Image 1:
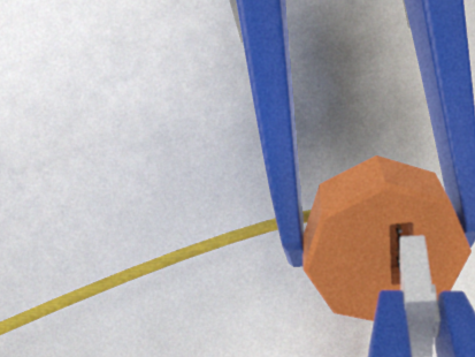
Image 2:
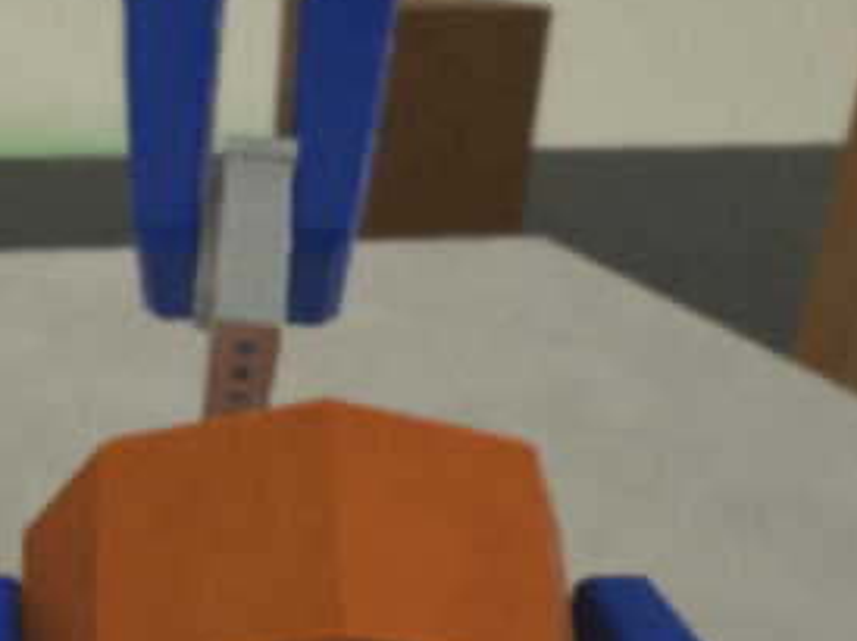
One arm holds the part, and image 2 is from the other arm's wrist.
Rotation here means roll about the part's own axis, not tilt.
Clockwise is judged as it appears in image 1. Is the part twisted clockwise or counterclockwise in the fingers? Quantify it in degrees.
counterclockwise, 5°

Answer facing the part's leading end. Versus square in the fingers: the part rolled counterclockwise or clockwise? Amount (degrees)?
clockwise, 5°

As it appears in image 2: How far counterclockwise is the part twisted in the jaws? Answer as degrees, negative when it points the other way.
-5
